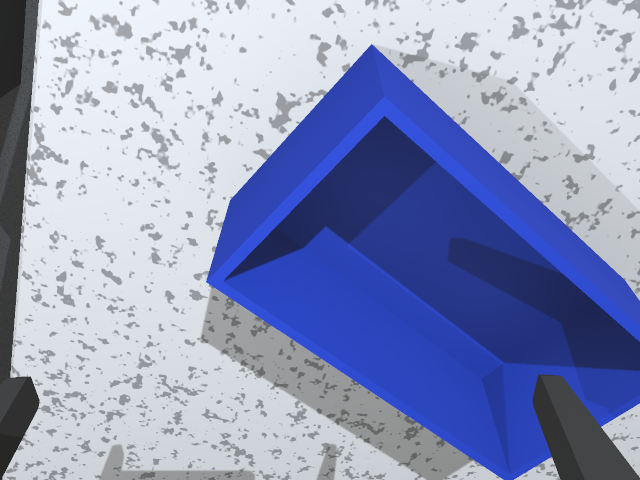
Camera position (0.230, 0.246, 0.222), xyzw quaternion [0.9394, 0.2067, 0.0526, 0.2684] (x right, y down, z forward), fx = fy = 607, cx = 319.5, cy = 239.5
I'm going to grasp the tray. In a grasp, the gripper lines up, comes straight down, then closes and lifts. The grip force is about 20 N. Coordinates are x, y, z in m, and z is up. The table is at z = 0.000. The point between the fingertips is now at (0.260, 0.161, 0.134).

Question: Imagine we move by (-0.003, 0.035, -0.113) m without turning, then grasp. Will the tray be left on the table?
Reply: Yes
